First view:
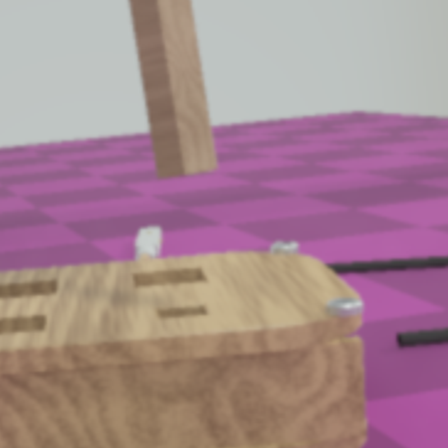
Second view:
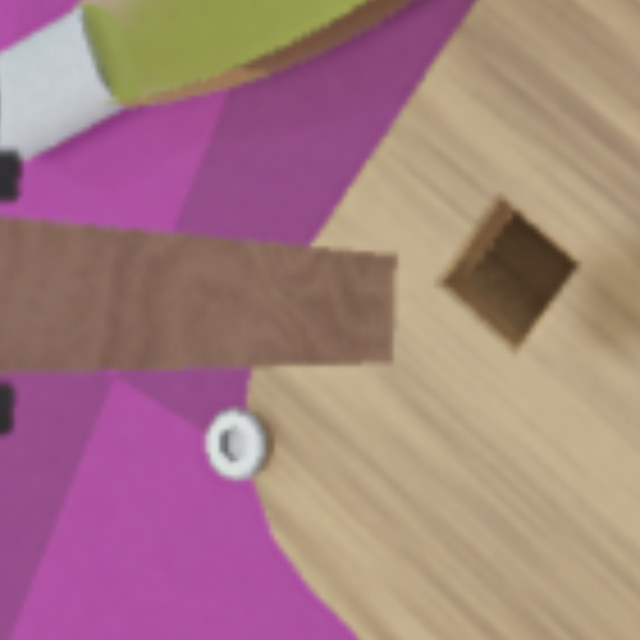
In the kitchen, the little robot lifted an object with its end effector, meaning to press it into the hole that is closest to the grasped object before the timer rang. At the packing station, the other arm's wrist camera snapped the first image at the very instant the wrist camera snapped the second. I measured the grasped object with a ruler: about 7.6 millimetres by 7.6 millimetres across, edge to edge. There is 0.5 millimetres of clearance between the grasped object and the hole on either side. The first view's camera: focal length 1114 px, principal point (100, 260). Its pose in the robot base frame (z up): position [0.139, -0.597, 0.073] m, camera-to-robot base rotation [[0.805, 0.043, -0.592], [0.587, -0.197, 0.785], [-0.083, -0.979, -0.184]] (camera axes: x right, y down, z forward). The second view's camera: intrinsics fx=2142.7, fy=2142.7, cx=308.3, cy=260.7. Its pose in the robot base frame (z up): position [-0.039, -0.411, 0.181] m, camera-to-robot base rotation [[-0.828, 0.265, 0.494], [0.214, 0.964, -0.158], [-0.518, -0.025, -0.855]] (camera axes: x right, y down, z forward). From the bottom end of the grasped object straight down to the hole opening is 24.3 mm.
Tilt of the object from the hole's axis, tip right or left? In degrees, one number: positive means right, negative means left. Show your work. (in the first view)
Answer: Tip at (187, 174)
20 mm back along its center line: (169, 61)
If it were straight, that would be at (179, 59)
The difference has a component of 10.1 px left
At about 5.76 px/mm, that's 10.1 / 5.76 = 1.8 mm
Its rear end leans asin(1.8 / 20) = 5° that way, so its tip points right
Answer: 5

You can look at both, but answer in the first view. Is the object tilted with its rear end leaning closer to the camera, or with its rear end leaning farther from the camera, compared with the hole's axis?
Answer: Farther

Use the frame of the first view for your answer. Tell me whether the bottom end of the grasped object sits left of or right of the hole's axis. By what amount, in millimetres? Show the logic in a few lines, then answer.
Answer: Tip at (187, 174), hole at (181, 310)
Gap along the axis ≈ 24.3 mm
Pushed straight in, it lands at (196, 307)
Its miss has a component of 15.2 px right
Scale that way ≈ 5.57 px/mm
Offset = 15.2 / 5.57 = 2.7 mm
Answer: Right, 2.7 mm

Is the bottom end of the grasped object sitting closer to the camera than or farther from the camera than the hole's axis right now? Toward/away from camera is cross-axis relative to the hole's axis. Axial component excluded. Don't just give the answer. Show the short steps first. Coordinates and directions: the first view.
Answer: The first view: tip at (187, 174), hole at (181, 310)
The second view: tip at (346, 307), hole at (507, 273)
Let g be the gap along the axis, d the offset away from the first view's camera, and s the offset to the right in the first view
s ≈ 2.7 mm
In the first view it looks 23.9 mm out along the axis: 0.97 g + 0.23 d = 23.9
In the second view it looks 11.2 mm out along the axis: 0.44 g - 0.69 d + 0.58 s = 11.2
Solving: g = 24.3 mm, d = 1.5 mm
Answer: Farther
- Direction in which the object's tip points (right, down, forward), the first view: [0.16, 0.98, 0.09]
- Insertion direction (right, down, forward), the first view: [0.08, 0.98, 0.18]
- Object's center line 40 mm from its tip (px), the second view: (53, 296)
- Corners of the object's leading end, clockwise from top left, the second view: (299, 252), (398, 254), (394, 363), (295, 358)
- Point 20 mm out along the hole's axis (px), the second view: (386, 267)
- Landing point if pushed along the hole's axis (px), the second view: (497, 309)
